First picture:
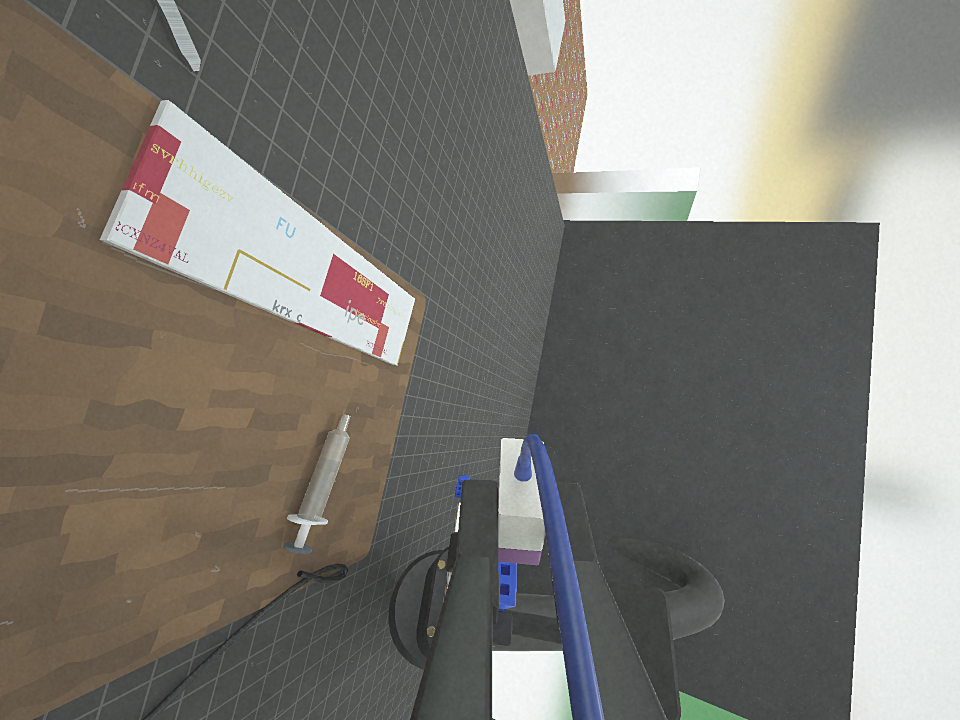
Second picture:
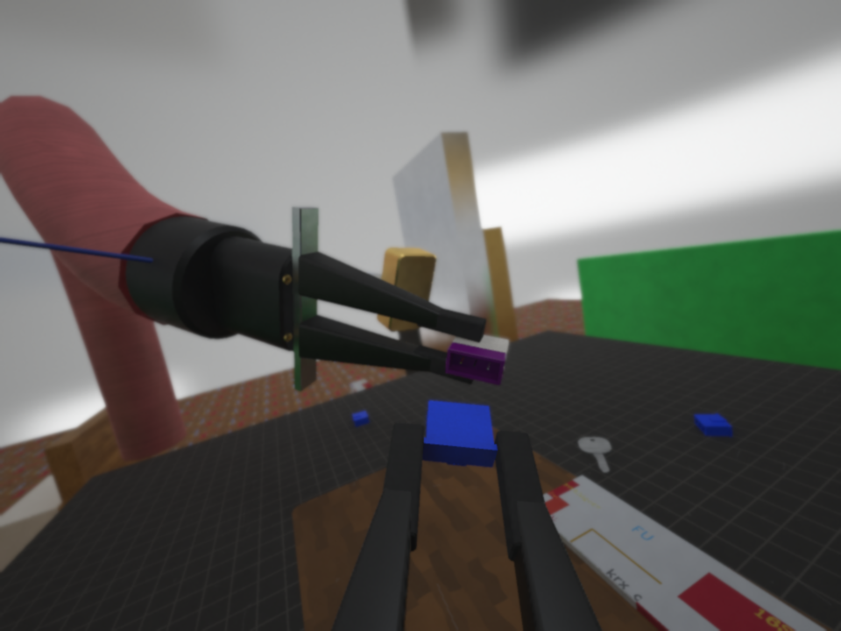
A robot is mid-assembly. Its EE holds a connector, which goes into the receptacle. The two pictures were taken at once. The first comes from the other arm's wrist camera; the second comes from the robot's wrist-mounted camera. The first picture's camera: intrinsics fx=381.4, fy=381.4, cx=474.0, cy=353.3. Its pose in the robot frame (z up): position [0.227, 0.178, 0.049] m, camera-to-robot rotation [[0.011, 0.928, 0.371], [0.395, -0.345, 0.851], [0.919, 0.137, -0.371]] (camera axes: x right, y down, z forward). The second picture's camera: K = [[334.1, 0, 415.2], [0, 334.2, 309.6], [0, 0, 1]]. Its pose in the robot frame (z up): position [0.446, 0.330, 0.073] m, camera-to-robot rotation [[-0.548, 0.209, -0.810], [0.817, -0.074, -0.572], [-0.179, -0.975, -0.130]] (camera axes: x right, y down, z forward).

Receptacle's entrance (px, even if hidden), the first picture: (517, 522)
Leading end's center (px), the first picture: (505, 569)
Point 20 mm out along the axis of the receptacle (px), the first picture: (513, 555)
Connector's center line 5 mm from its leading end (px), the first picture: (501, 571)
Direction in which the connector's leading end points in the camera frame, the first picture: [0.21, -0.59, -0.78]
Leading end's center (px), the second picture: (457, 410)
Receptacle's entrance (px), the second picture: (473, 367)
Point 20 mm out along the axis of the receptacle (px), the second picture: (464, 390)
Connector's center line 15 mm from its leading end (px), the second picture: (458, 447)
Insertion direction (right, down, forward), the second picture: [0.33, -0.29, 0.90]
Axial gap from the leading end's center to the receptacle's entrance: 30.6 mm
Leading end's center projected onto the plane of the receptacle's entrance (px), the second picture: (472, 371)
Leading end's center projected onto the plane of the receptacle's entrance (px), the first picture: (509, 522)
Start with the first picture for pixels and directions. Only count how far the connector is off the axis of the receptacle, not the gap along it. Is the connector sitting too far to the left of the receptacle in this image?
Yes
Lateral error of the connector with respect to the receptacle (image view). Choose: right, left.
Left
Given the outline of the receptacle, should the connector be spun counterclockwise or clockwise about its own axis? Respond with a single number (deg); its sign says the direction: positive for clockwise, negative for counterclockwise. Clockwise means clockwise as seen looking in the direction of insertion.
-2
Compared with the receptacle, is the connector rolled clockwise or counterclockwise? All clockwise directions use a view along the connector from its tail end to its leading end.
Clockwise
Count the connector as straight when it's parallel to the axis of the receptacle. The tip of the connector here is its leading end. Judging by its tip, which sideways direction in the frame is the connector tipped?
Right
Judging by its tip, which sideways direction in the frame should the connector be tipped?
Left
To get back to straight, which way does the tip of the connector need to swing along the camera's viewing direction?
Away from the camera
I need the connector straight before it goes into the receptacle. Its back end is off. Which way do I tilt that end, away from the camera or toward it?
Toward the camera.
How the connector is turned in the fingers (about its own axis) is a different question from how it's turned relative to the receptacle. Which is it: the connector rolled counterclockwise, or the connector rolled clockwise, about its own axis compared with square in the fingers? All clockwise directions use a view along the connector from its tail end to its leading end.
Clockwise
